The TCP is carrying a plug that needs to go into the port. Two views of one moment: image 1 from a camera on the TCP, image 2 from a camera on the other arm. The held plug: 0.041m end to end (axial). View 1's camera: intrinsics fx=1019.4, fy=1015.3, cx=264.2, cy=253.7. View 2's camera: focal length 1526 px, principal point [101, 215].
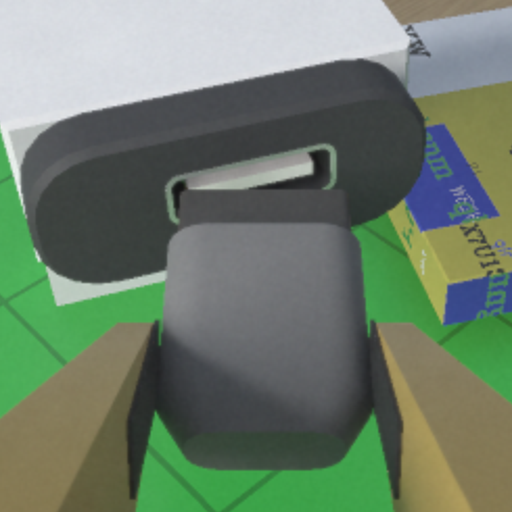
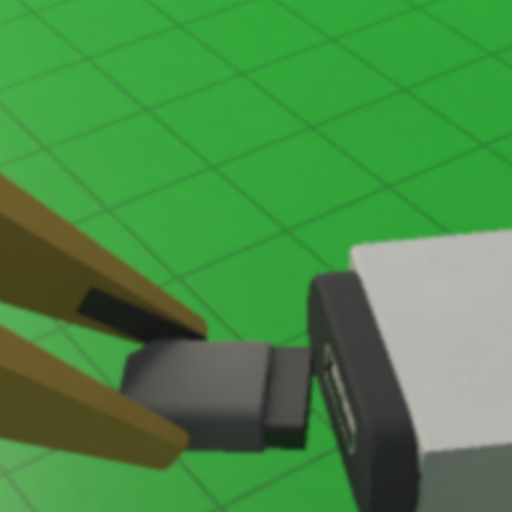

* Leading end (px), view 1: [264, 206]
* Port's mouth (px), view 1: [252, 184]
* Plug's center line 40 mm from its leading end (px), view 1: [264, 446]
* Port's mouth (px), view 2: [339, 398]
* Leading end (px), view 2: [309, 397]
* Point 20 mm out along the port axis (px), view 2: [247, 407]
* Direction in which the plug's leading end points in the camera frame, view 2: [0.97, 0.00, -0.24]
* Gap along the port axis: 6.5 mm
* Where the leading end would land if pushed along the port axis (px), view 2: [339, 394]
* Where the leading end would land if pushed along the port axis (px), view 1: [252, 179]

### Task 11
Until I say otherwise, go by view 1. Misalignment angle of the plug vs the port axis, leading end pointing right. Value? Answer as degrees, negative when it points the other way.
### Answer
17.6

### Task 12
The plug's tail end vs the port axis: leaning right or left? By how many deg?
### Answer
Left, 17.6 degrees

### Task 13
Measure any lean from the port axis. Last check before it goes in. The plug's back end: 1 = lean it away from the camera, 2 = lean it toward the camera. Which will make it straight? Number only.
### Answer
2

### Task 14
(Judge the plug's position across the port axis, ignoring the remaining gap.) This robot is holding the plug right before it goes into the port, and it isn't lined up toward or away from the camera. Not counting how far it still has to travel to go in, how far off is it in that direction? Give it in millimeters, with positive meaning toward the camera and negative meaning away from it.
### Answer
+1.0 mm

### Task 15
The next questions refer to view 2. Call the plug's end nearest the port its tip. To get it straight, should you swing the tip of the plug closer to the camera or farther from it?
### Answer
farther

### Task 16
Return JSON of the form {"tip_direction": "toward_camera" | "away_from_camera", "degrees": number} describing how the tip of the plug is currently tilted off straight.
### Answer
{"tip_direction": "toward_camera", "degrees": 16.1}

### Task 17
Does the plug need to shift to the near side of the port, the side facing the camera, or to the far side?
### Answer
far

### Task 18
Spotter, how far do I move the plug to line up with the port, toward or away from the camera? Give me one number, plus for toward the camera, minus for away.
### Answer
-0.7 mm
